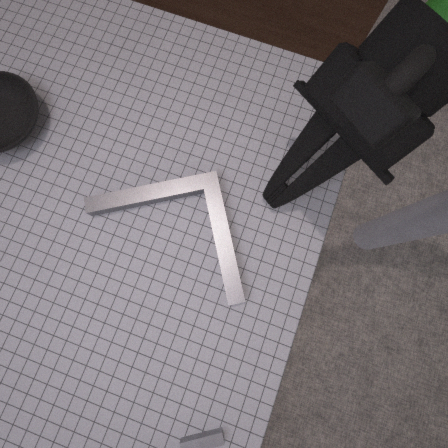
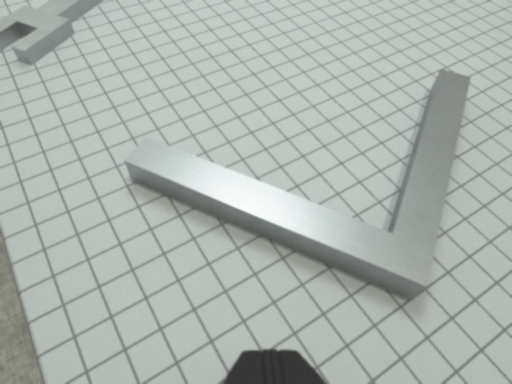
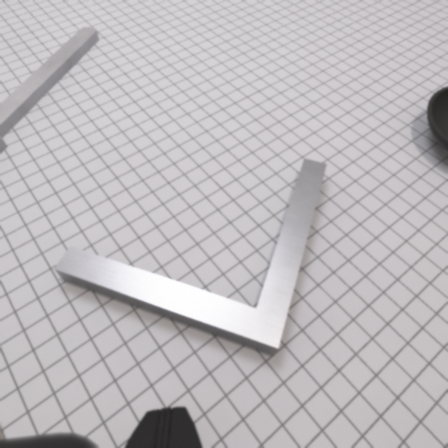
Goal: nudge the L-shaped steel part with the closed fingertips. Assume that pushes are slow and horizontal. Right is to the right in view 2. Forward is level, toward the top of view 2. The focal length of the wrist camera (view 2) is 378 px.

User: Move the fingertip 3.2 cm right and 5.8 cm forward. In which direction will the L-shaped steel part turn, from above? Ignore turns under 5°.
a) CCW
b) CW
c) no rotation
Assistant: c
